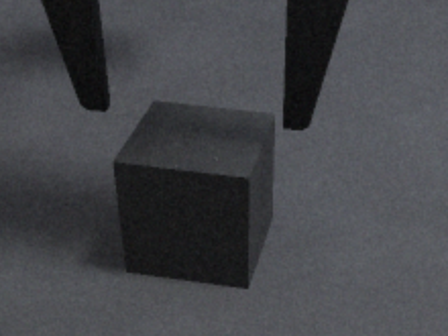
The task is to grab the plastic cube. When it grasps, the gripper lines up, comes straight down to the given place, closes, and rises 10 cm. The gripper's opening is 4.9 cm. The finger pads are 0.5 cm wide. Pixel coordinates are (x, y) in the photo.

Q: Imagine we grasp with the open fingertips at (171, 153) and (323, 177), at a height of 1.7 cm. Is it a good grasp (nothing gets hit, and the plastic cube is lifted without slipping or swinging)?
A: No
